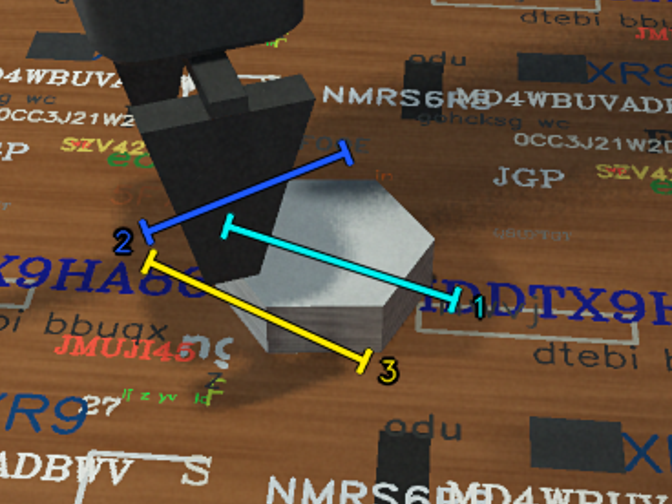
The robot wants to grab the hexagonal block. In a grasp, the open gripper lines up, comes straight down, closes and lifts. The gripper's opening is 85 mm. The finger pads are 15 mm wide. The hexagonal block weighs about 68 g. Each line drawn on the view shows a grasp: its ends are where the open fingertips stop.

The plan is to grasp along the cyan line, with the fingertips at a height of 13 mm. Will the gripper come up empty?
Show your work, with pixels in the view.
Open fingertips: (227, 226) and (454, 299)
Way in: clear.
The fingers overlap it by 8 mm from their tips.
Width at the pads: 65 mm
Once gripped, the pads press on it head-on.
Weight: about 68 g
Center of mass: (323, 263), 1 mm horizontally from the middle of where it's gripped
The pads can hold that.
Answer: No
